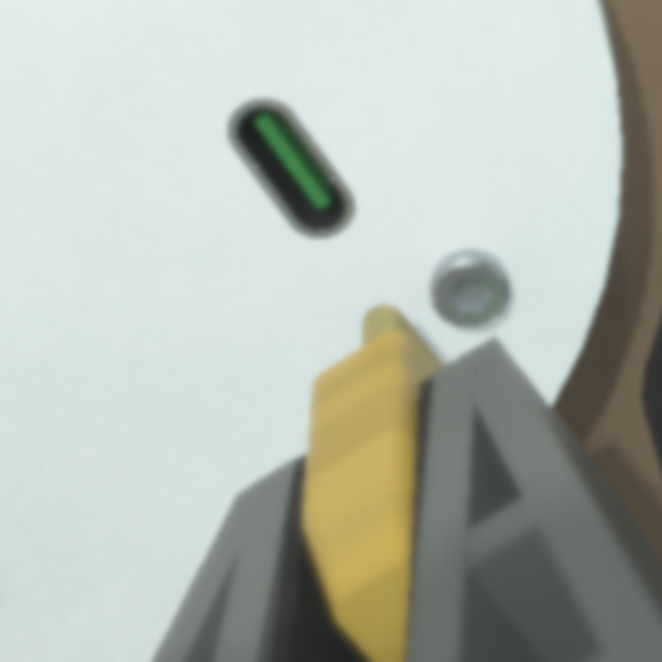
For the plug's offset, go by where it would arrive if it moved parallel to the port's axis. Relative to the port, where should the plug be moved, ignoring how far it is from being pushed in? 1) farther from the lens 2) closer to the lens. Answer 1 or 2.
2
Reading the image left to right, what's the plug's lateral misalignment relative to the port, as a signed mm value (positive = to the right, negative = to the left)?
+7.8 mm
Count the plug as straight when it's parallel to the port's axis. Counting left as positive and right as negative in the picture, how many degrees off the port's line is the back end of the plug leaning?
-2°
